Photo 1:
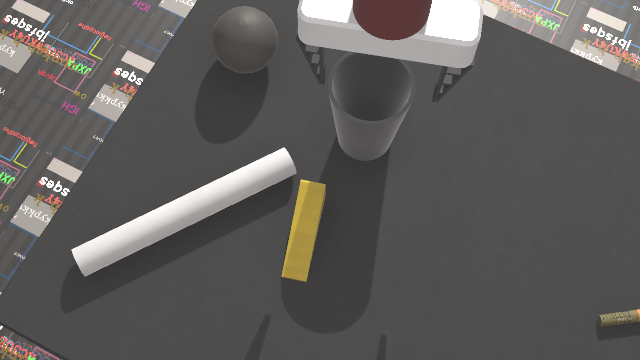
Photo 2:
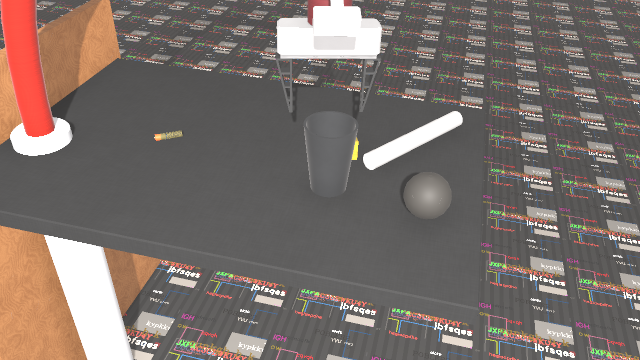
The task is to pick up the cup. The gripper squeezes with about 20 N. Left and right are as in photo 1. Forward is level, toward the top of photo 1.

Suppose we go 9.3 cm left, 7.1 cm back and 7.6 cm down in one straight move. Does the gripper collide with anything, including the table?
No
